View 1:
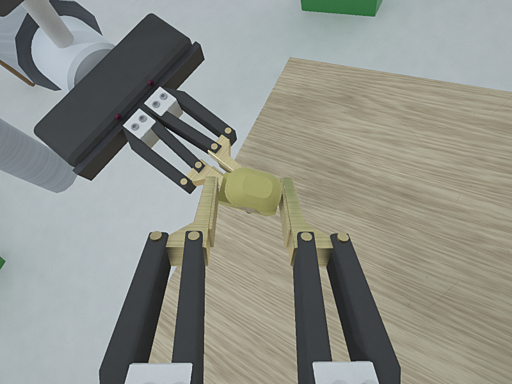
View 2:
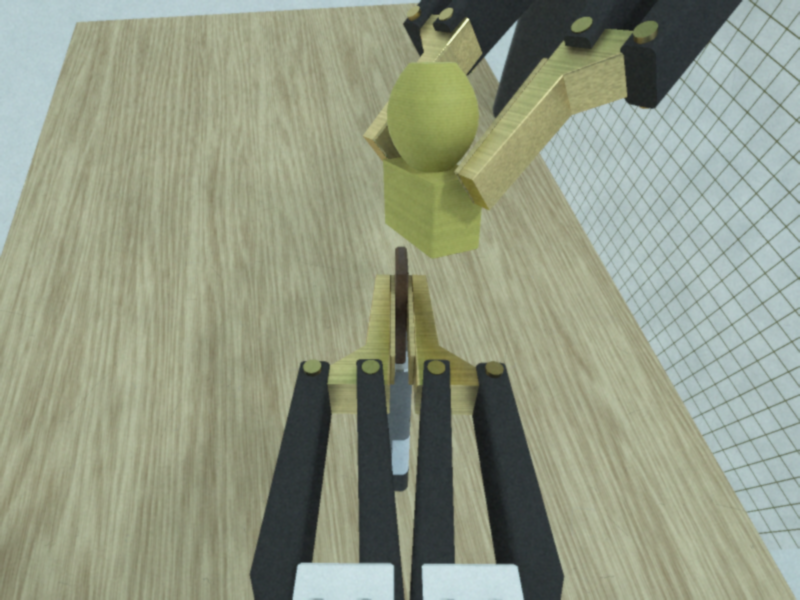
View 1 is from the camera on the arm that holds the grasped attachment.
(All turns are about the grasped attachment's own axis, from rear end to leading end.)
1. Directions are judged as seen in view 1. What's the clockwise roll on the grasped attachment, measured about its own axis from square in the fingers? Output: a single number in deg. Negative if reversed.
14
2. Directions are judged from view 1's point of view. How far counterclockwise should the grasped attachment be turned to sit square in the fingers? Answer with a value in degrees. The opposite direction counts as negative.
14
